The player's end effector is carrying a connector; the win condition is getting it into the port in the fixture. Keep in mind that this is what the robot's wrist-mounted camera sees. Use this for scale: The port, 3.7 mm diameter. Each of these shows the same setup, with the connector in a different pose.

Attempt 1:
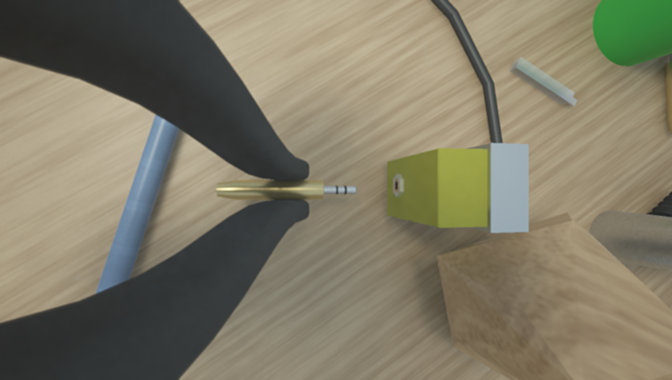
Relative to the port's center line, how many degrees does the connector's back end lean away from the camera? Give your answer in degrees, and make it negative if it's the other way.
-2
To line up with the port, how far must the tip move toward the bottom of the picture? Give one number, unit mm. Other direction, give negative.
-2
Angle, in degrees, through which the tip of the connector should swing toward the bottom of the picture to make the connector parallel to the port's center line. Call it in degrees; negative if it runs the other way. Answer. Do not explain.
0
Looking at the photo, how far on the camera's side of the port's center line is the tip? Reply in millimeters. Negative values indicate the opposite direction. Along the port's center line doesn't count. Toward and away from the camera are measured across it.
-2
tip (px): x=355, y=190
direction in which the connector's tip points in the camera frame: [0.98, 0.00, 0.22]

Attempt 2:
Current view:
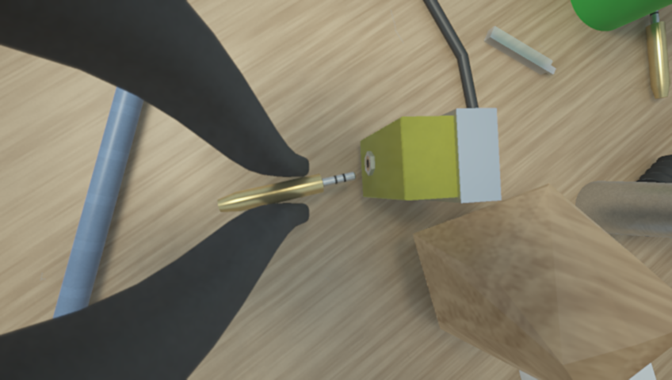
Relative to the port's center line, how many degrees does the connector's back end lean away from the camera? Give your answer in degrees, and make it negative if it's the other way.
-1
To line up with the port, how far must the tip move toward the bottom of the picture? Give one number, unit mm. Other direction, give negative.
-5
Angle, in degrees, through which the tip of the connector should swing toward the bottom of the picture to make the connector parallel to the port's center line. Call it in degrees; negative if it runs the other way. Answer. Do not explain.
+10
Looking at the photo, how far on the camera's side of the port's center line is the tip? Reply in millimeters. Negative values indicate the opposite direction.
-4
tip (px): x=354, y=175
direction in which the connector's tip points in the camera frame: [0.96, -0.22, 0.18]

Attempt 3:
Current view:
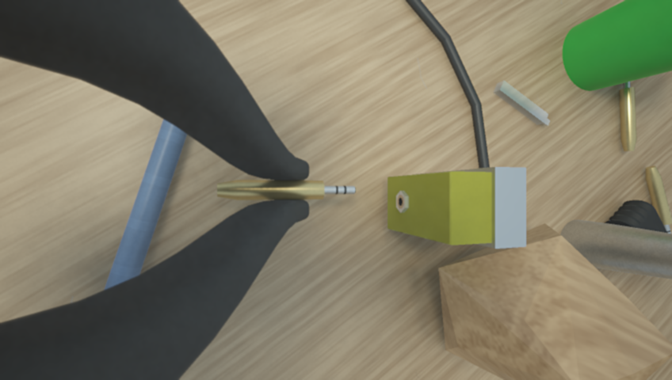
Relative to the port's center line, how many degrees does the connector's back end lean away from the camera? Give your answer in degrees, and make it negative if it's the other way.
0
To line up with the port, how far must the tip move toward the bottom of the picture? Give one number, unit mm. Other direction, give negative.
+5
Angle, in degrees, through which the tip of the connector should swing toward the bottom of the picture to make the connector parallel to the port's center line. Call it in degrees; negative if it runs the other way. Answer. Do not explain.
0
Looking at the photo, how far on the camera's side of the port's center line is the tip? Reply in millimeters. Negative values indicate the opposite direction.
0
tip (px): x=354, y=189
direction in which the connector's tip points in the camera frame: [0.96, 0.00, 0.29]

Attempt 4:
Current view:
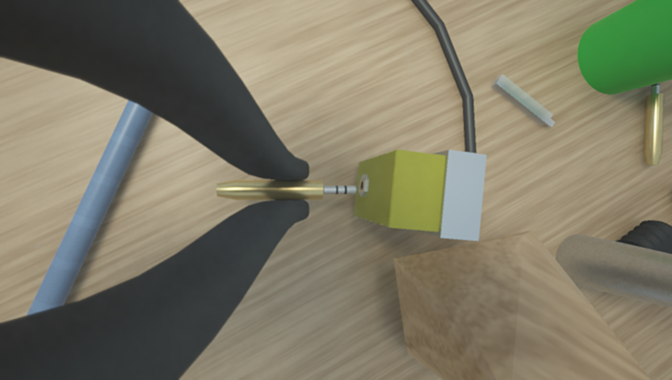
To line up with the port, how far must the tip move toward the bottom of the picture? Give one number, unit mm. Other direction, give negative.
-2
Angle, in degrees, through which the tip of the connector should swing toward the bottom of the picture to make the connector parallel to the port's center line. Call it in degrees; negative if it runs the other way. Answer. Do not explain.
+6
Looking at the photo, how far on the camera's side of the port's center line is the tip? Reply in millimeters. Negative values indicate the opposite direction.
+3
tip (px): x=356, y=190
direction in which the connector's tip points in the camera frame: [0.98, 0.00, 0.18]

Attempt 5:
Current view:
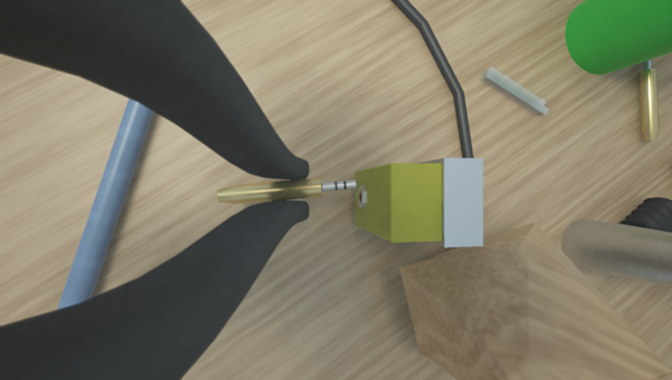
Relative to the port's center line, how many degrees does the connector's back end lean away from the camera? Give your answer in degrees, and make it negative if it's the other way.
+8
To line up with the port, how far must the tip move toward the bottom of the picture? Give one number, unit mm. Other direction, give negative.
+5
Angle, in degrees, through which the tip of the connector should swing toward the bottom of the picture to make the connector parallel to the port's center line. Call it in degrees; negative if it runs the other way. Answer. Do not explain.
+5
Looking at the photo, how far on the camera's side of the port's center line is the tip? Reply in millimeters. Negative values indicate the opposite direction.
+6
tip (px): x=356, y=184
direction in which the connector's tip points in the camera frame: [1.00, -0.08, 0.04]

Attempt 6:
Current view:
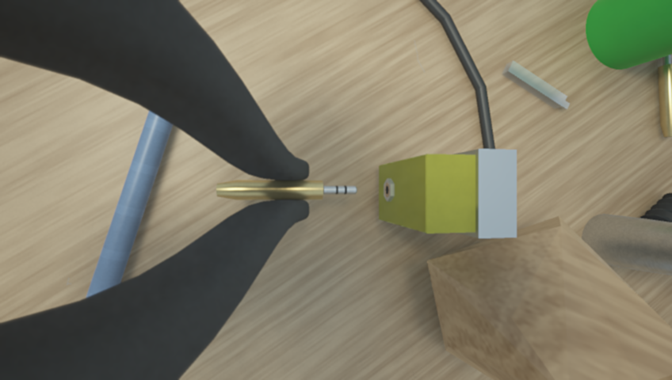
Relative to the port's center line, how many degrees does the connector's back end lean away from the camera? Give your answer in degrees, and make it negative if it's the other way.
0
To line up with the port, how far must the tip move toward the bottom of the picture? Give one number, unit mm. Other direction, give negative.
0
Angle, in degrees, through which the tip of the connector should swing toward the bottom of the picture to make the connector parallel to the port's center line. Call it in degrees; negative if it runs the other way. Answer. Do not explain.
0
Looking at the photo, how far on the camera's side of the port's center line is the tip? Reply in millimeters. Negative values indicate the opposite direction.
0
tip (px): x=356, y=189
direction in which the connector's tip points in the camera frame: [0.98, 0.00, 0.18]

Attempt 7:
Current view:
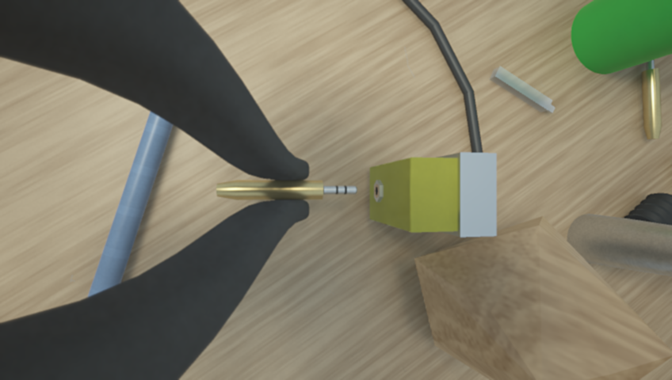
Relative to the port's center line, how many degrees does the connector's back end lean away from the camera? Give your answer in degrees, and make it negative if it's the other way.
0
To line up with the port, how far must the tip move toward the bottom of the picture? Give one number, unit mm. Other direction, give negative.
0
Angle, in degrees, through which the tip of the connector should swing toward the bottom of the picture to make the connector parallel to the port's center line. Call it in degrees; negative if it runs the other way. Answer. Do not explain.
0
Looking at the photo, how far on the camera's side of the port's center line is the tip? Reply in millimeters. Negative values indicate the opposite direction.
+7
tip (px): x=356, y=189
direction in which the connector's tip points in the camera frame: [0.98, 0.00, 0.18]

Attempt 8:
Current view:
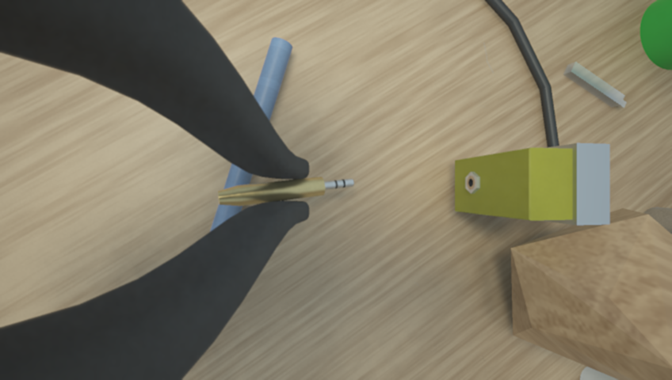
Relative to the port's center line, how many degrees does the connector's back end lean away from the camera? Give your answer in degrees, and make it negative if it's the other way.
-12
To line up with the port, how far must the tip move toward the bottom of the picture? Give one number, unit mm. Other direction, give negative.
0
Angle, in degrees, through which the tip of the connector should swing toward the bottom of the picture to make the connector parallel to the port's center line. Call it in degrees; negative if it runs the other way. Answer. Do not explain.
+6
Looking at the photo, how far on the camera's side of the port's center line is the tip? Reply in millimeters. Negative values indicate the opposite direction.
-3
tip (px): x=353, y=182
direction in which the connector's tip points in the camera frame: [0.92, -0.11, 0.37]
